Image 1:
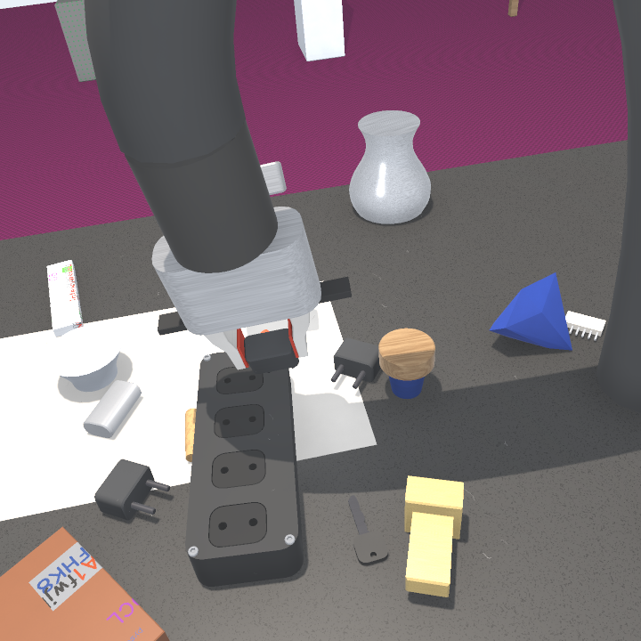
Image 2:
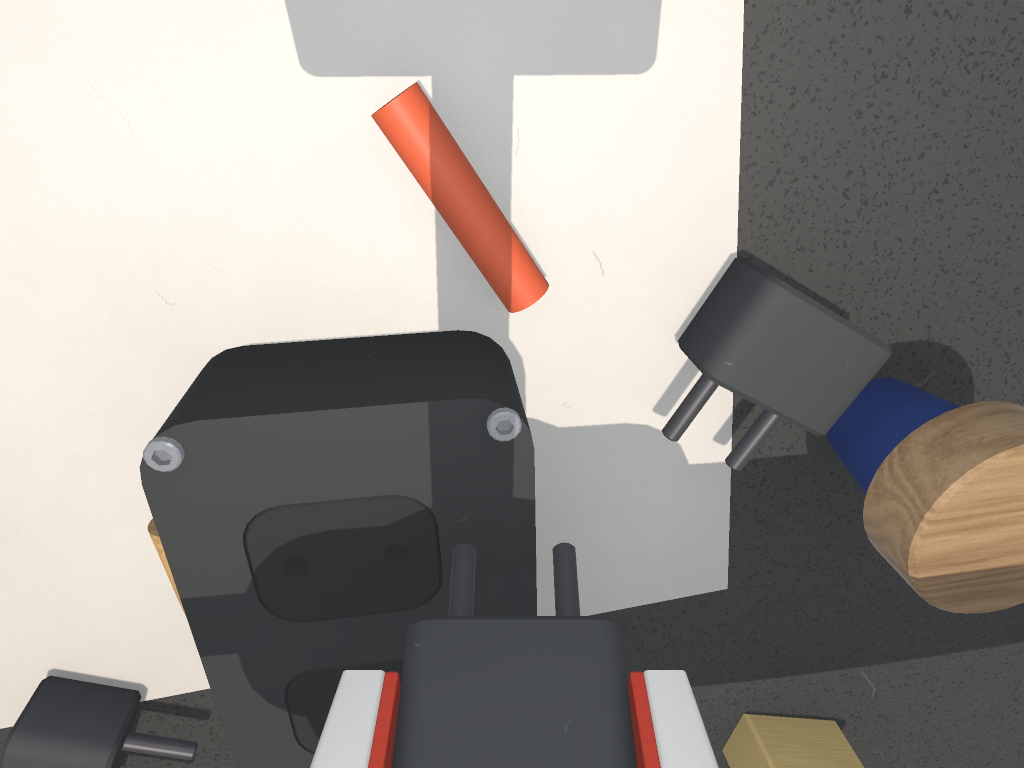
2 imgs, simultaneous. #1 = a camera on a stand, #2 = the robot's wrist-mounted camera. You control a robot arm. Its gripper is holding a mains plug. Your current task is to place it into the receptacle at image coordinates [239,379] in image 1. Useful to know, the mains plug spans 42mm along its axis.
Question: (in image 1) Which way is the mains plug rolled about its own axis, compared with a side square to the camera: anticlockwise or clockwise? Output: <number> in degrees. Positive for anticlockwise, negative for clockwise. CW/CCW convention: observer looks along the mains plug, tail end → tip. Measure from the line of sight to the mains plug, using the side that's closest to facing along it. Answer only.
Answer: -20
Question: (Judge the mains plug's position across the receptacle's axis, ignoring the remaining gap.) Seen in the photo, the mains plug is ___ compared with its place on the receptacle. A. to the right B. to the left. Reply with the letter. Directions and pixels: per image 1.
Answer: A
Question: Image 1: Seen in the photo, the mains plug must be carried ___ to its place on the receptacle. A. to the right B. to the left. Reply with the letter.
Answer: B
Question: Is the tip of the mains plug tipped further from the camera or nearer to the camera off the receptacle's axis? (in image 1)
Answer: further
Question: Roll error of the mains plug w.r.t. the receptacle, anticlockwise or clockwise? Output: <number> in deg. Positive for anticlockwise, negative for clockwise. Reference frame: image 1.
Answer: 0
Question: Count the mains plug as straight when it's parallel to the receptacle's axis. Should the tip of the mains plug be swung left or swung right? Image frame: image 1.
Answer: It should be swung left.
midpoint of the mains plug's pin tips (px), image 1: [280, 368]
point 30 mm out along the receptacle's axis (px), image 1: [233, 350]
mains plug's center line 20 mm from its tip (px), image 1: [274, 357]
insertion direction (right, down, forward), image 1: [0.08, 0.77, 0.64]
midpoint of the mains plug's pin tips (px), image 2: [514, 547]
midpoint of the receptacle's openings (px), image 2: [346, 561]
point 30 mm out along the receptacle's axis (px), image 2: [326, 695]
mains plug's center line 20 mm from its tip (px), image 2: [514, 652]
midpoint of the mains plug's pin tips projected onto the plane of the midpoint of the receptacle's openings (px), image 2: [511, 534]
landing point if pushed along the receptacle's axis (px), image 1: [281, 371]
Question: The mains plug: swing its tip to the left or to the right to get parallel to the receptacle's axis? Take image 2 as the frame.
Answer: left
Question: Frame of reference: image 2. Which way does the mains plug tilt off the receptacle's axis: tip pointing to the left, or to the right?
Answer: right
